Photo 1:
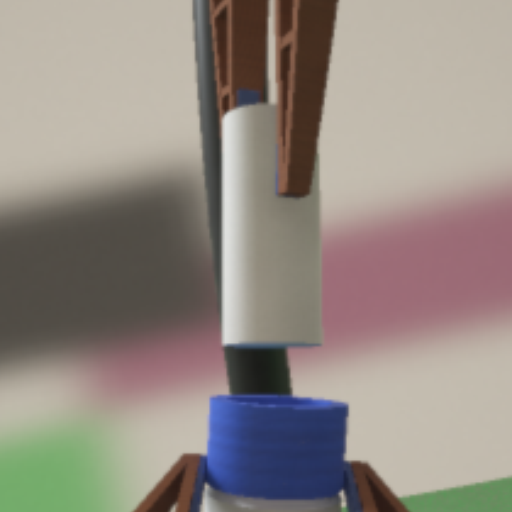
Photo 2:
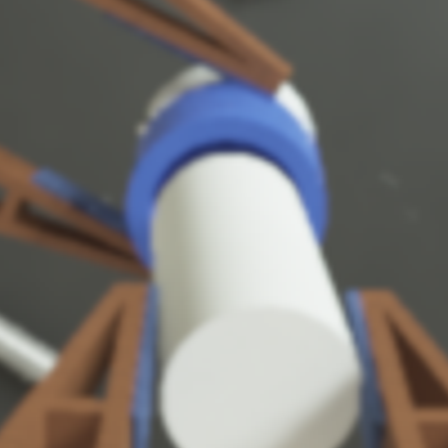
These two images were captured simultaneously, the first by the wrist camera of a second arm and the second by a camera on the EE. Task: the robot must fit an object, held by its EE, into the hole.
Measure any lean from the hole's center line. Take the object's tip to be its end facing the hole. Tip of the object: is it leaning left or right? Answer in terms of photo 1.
Right.

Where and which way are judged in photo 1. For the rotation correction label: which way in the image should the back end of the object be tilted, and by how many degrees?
Right, 3°

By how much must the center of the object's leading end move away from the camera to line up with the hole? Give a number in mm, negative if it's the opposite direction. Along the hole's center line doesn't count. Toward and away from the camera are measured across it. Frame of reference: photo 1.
1

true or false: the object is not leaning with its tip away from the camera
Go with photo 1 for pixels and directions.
true

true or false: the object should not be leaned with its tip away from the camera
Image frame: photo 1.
false
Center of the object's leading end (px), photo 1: (272, 345)
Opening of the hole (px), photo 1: (279, 400)
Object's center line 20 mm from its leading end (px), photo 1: (272, 244)
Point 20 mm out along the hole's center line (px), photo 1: (284, 298)
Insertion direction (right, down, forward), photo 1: [-0.05, 1.00, 0.04]
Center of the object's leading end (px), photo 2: (227, 227)
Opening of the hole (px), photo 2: (226, 211)
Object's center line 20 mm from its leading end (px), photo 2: (240, 289)
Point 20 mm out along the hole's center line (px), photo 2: (226, 269)
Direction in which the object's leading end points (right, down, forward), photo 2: [0.02, -0.26, 0.97]
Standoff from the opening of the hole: 11 mm
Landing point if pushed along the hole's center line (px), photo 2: (226, 197)
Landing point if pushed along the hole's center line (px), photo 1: (270, 400)

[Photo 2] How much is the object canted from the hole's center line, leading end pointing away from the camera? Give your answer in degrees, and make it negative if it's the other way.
1

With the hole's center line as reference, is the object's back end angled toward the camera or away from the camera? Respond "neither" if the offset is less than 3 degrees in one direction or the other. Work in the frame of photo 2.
neither

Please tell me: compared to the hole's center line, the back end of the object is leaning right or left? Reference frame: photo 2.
Right

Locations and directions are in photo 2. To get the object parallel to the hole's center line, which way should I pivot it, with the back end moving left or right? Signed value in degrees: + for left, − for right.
4
